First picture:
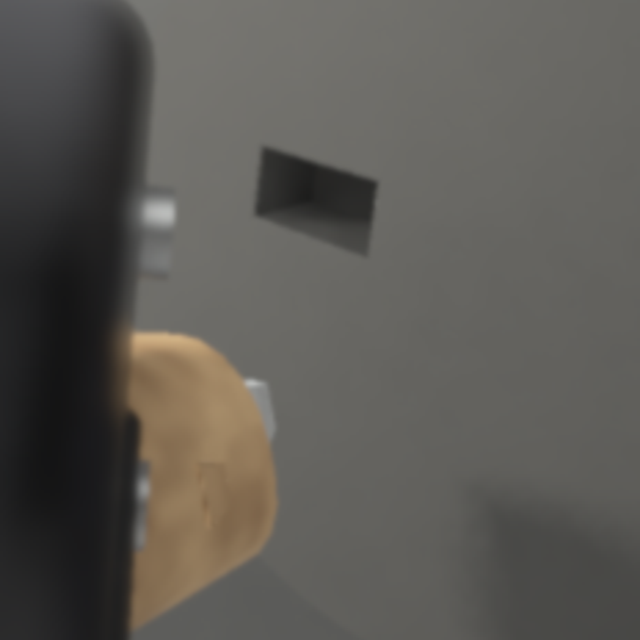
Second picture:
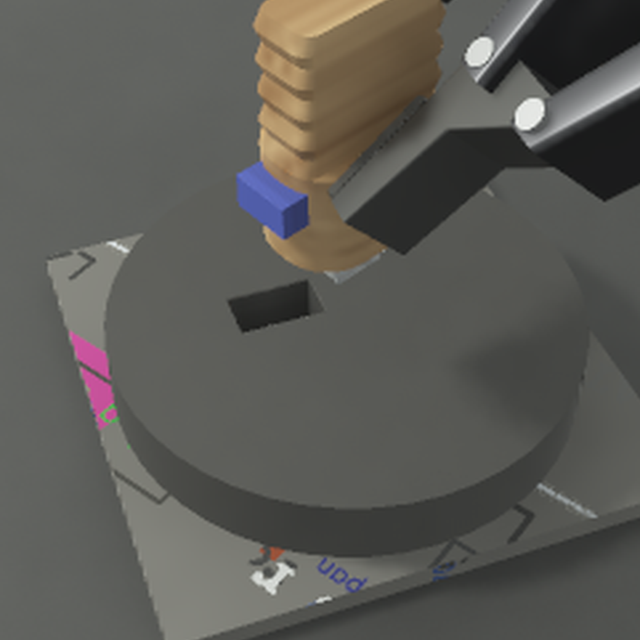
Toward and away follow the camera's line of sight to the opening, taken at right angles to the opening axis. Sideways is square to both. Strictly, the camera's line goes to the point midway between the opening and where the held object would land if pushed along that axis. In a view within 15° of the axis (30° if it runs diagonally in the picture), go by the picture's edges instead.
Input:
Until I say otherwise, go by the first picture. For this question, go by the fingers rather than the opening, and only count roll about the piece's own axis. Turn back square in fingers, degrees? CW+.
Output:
+21°
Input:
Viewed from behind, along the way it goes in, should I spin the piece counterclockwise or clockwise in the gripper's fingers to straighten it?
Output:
clockwise
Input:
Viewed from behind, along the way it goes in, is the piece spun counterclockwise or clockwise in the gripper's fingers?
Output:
counterclockwise
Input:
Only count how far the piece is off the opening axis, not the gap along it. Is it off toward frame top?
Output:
No
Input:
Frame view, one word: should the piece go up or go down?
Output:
up
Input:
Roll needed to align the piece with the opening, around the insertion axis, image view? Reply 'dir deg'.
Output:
cw 21
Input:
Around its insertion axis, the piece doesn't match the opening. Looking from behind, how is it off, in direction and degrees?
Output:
Counter-clockwise by 21°
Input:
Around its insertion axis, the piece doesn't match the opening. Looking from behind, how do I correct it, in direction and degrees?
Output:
Clockwise by 21°
